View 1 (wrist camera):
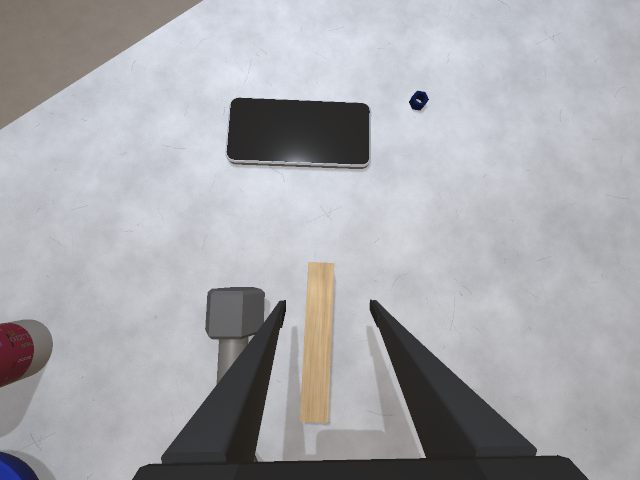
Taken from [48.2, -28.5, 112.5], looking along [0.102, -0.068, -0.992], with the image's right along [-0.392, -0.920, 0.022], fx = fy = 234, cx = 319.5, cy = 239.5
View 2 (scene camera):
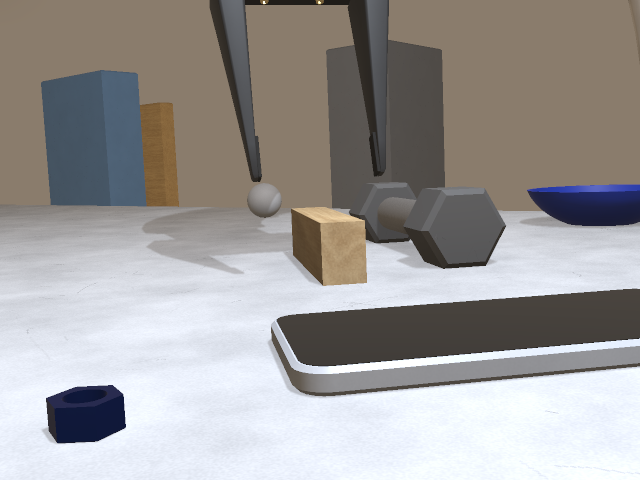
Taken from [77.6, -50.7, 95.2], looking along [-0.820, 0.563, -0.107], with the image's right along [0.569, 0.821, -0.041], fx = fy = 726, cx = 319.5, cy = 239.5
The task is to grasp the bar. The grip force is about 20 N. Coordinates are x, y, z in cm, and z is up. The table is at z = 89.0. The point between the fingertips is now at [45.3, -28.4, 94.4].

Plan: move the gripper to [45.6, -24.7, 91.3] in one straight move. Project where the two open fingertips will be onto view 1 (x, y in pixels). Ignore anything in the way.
[249, 313] and [321, 313]

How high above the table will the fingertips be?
2.3 cm

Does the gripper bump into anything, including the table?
Yes
